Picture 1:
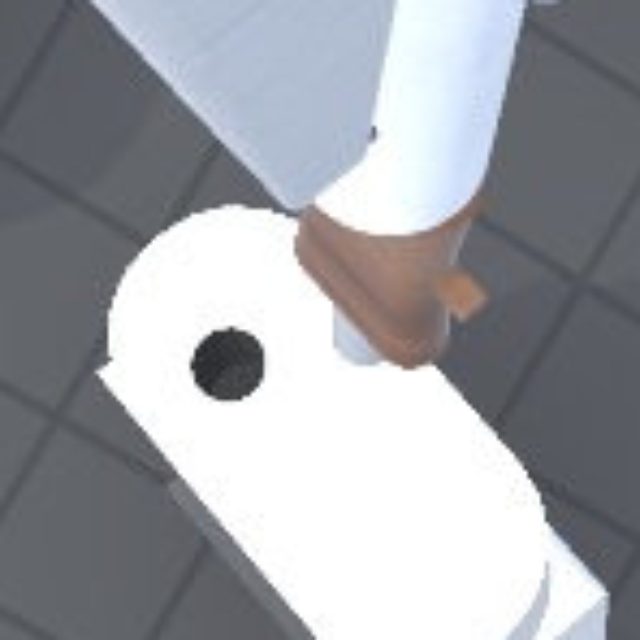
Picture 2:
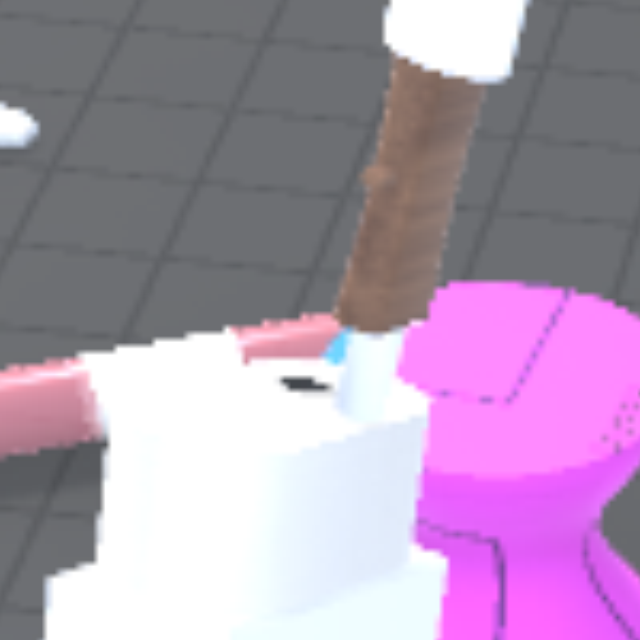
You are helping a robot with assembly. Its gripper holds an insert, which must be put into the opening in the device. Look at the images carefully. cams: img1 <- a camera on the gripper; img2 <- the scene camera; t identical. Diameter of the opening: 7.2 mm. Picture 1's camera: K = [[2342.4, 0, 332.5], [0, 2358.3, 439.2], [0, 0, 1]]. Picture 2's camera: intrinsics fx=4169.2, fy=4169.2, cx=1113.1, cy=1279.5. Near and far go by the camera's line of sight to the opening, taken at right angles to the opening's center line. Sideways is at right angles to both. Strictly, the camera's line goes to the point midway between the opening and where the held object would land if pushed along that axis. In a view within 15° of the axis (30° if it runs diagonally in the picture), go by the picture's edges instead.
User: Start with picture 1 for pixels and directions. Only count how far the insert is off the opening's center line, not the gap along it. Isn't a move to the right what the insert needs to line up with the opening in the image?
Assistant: No
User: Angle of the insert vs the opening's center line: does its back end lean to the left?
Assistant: No
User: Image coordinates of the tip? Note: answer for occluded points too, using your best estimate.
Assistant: [364, 336]
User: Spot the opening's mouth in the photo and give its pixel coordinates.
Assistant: [228, 364]
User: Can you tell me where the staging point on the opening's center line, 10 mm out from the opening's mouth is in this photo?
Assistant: [211, 336]
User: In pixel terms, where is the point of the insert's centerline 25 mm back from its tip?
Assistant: [377, 238]
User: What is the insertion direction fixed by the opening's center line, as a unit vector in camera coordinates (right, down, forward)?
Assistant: [0.11, 0.22, 0.97]
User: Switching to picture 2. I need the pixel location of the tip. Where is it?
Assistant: [358, 412]
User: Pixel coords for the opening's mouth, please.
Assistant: [306, 385]
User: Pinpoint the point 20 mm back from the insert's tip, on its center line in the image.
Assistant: [396, 257]
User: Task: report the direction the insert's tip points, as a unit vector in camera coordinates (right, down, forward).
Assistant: [-0.31, 0.82, 0.49]
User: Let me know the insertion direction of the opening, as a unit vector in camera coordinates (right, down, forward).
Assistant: [-0.20, 0.89, 0.42]
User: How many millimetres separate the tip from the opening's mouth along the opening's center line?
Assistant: 0.8 mm
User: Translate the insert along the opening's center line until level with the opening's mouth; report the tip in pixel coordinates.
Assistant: [357, 418]
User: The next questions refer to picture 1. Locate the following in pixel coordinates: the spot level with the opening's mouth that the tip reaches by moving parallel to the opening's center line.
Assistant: [365, 338]
